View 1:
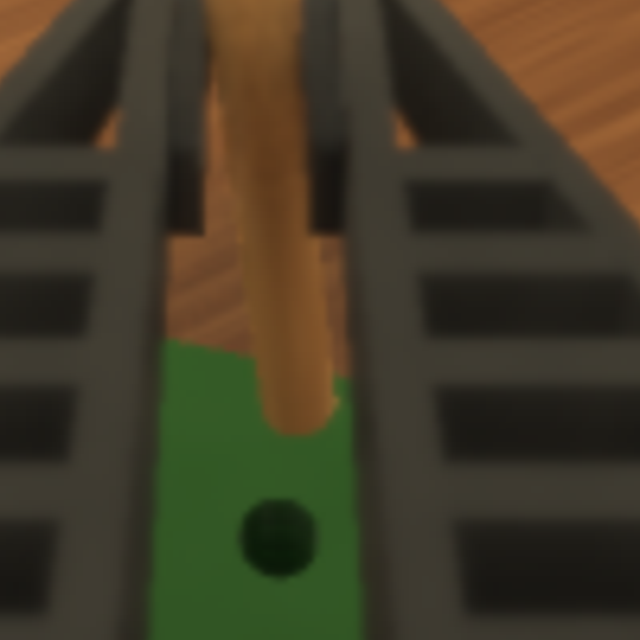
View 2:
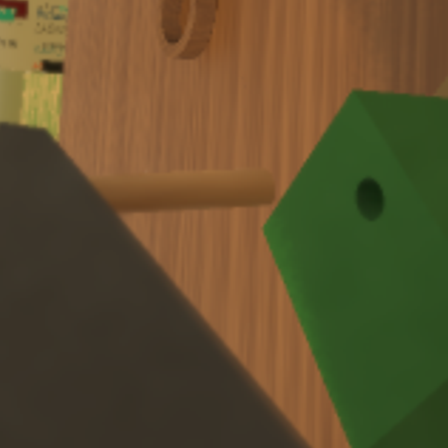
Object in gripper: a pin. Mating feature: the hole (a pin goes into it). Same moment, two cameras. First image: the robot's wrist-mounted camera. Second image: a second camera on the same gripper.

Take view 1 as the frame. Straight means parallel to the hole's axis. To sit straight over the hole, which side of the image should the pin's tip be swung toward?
Left

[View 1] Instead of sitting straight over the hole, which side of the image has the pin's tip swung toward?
Right

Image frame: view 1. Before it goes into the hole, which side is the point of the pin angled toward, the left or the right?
It's angled toward the right.

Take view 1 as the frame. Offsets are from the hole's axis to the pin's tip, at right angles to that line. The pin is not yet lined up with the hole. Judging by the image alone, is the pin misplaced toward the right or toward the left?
Toward the right

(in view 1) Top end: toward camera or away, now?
toward
